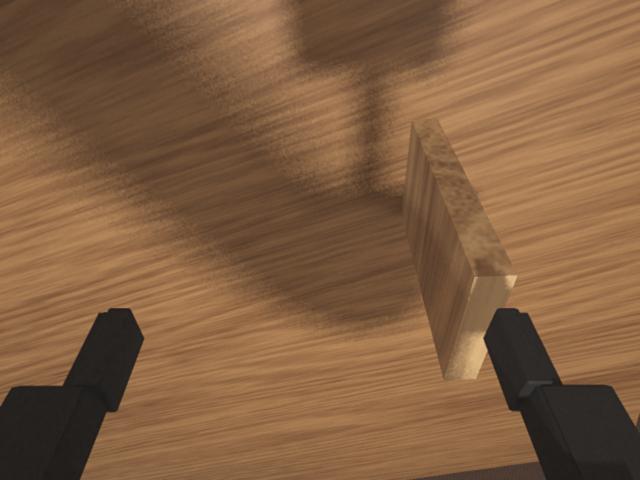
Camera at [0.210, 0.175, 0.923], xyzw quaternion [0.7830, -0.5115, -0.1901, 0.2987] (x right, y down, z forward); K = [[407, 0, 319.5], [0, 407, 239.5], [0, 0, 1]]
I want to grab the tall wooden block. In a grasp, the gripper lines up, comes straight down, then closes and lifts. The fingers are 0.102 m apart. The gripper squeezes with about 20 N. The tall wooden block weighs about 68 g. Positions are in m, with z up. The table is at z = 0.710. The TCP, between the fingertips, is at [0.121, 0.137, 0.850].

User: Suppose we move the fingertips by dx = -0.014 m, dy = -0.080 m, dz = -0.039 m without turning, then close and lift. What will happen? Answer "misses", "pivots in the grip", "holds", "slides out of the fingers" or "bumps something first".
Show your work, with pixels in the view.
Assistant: Open fingertips: [352, 312] and [583, 312]
Their height above the table: 0.101 m
Way in: clear.
The fingers overlap it by 0.018 m from their tips.
Width at the pads: 0.014 m
Once gripped, the pads press on it head-on.
Weight: about 68 g
Center of mass: [440, 234], 0.010 m horizontally from the middle of where it's gripped
The pads can hold that.
Answer: holds

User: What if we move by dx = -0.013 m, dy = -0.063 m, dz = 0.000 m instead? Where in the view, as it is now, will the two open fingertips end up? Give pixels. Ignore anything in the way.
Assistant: [318, 388] and [606, 387]

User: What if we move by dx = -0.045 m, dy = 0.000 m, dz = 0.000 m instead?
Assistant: [121, 394] and [406, 393]

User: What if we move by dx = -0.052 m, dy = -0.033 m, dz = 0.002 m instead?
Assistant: [208, 423] and [472, 422]

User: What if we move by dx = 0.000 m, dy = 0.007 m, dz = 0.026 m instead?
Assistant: [73, 405] and [500, 404]

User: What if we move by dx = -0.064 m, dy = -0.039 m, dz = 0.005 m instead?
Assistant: [214, 446] and [466, 445]

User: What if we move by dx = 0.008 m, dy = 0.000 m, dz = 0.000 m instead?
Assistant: [142, 307] and [506, 307]
